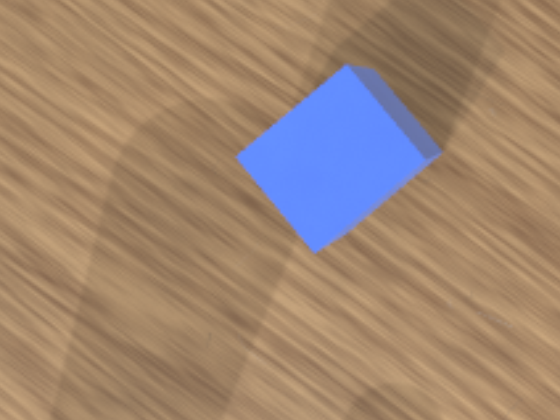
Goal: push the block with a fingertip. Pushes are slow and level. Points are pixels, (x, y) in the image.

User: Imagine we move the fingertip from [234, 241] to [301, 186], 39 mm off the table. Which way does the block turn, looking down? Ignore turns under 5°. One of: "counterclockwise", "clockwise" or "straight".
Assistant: straight

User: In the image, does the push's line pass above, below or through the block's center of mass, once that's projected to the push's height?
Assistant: Through it

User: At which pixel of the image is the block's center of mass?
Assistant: [346, 154]
